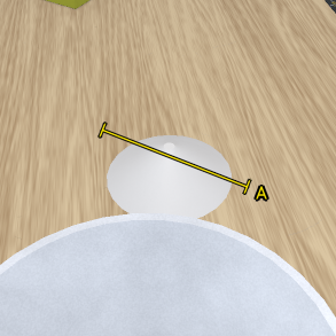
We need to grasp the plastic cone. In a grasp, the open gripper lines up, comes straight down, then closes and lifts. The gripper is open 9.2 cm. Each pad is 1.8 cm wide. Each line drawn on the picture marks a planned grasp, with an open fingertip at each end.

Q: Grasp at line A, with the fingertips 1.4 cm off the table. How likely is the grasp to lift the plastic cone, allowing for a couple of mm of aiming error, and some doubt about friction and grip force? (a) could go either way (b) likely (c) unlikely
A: c
